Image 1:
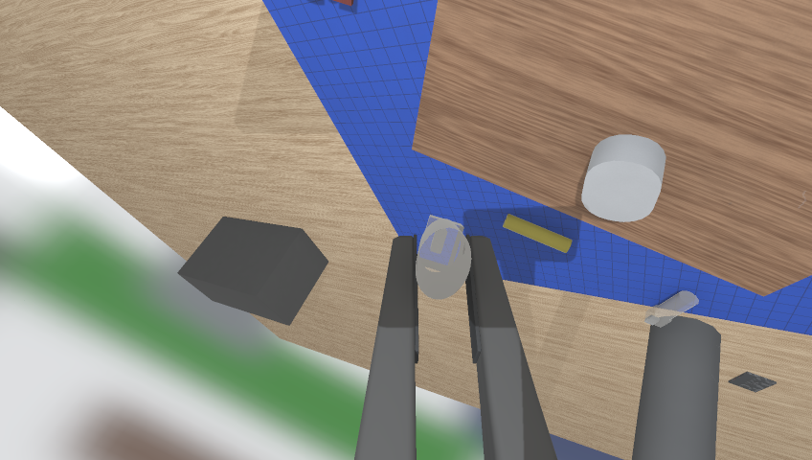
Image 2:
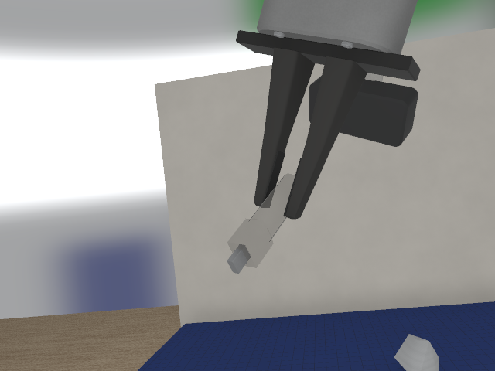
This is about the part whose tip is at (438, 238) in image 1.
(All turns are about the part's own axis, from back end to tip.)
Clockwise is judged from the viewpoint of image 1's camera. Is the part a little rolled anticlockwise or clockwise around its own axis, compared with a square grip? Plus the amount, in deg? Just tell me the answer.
16.5° clockwise
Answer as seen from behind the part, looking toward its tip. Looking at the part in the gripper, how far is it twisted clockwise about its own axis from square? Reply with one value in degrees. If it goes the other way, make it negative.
+16.5
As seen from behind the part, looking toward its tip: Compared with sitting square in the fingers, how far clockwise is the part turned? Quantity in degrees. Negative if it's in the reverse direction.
+16.5
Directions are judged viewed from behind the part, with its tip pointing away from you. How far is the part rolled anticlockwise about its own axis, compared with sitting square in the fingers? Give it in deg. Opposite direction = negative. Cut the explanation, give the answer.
-16.5
